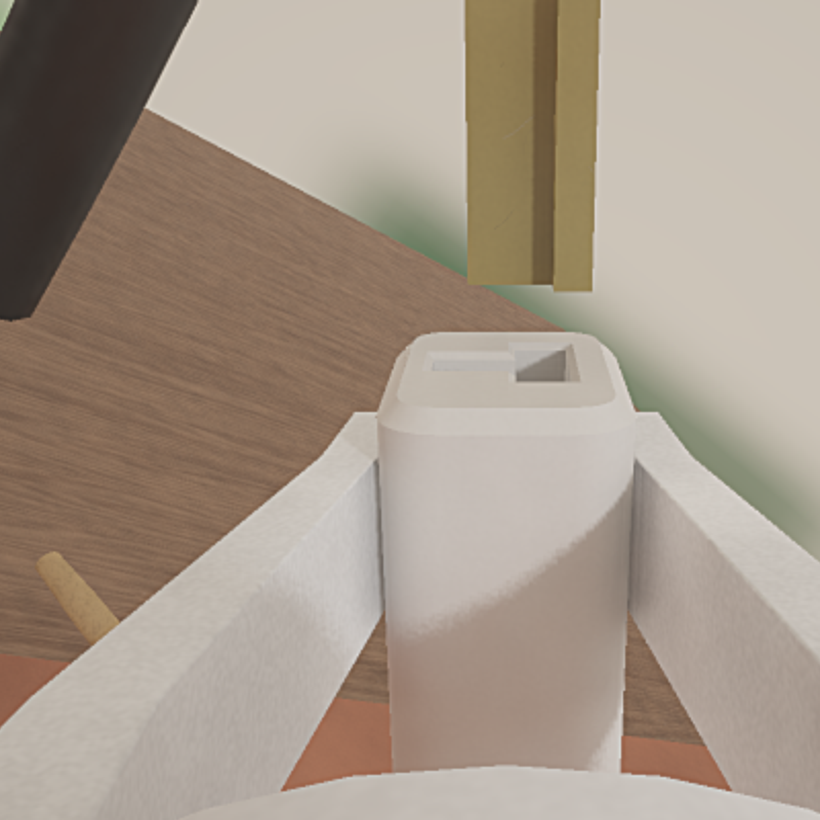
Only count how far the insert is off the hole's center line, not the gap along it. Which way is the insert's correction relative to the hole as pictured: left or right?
Left
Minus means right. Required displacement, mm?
4 mm
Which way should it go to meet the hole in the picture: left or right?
Left
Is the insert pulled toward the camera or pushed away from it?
pushed
